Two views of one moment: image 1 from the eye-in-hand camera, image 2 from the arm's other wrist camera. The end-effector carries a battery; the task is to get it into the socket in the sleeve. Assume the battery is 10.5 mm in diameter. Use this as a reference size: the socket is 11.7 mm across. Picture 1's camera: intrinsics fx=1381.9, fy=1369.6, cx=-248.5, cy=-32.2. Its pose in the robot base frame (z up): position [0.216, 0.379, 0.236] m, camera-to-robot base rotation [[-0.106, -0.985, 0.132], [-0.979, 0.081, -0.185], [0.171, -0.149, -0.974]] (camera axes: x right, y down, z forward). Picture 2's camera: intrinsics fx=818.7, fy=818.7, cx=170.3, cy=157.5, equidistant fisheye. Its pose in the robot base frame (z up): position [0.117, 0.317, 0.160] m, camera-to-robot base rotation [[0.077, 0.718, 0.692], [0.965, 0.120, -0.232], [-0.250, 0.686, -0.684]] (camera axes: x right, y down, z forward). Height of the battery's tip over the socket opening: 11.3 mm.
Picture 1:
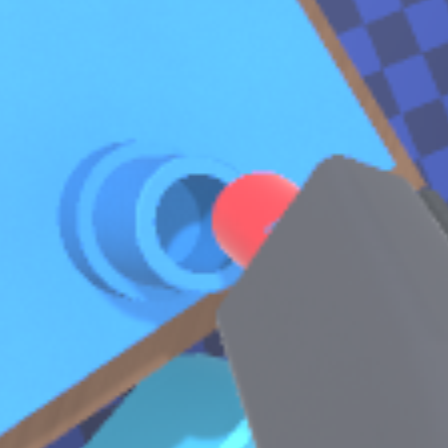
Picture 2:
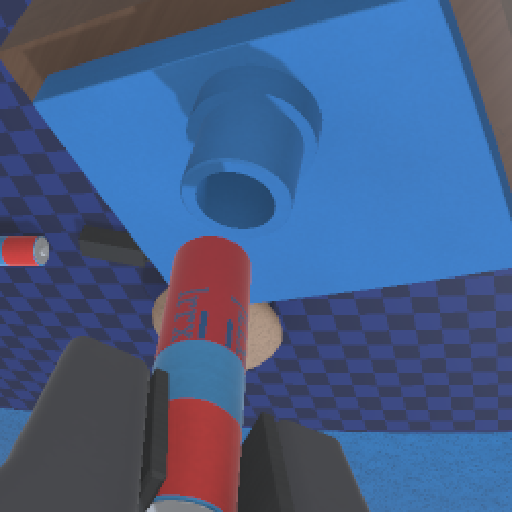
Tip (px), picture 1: (257, 216)
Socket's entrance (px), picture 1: (201, 223)
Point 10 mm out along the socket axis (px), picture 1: (245, 226)
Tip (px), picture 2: (212, 266)
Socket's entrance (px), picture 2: (235, 201)
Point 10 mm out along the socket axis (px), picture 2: (220, 255)
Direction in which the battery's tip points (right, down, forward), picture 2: [0.11, -0.45, 0.88]
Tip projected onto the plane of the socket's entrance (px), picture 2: (229, 205)
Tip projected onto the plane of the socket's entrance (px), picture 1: (207, 213)
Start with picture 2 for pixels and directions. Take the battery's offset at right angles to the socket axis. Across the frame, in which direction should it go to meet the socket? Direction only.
right
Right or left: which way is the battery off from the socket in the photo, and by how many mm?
Left, 0.7 mm
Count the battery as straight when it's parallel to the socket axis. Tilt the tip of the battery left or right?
Right
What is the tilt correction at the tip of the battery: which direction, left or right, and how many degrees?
Right, 5°
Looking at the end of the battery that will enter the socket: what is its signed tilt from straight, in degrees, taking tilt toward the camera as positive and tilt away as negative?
-19°
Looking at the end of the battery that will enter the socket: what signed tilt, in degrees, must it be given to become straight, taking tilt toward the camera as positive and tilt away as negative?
19°
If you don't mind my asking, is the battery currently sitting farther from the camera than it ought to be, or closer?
farther
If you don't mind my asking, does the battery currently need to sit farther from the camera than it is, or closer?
closer
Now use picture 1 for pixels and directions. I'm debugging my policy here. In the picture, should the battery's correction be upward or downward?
Downward
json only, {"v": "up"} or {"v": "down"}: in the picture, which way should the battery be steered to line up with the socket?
{"v": "down"}
